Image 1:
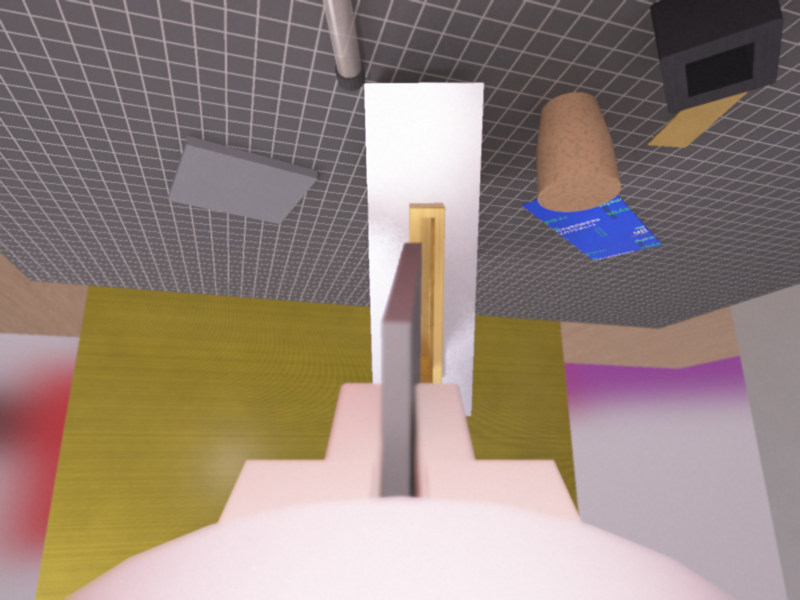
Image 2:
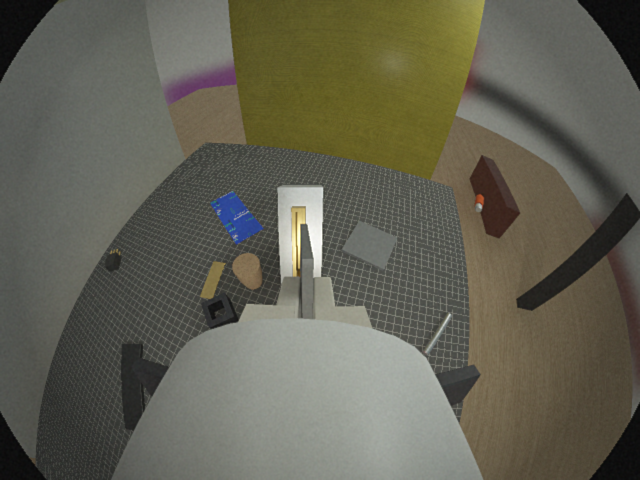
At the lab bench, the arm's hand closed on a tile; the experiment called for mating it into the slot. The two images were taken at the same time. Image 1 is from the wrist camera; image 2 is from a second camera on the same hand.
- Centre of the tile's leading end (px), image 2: (303, 266)
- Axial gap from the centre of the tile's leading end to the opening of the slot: 40.5 mm
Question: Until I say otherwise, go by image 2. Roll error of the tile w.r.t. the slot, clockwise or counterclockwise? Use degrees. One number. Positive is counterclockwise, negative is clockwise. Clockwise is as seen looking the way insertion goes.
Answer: -0.5
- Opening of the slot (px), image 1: (426, 305)
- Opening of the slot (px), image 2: (298, 247)
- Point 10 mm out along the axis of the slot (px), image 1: (428, 314)
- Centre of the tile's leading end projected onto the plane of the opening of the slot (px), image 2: (305, 247)
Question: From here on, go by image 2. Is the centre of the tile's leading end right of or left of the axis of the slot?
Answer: Right
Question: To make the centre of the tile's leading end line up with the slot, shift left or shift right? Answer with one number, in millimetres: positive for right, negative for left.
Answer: -6.0
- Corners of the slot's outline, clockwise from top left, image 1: (419, 217), (435, 217), (433, 383), (419, 384)
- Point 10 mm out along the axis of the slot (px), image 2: (297, 251)
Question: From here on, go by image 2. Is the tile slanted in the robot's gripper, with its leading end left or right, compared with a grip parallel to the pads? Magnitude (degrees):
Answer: Left, 4.0 degrees
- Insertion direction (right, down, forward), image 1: [0.00, -0.31, 0.95]
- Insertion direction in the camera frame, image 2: [-0.02, -0.33, 0.94]
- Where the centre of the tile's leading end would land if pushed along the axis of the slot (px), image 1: (409, 304)
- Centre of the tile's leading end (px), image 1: (412, 349)
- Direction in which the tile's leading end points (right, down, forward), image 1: [0.07, -0.31, 0.95]
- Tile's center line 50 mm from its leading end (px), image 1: (400, 449)
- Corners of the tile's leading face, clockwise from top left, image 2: (300, 223), (307, 223), (306, 303), (300, 303)
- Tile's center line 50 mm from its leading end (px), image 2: (306, 306)
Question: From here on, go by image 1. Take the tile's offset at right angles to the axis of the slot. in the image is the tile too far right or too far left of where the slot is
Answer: too far left
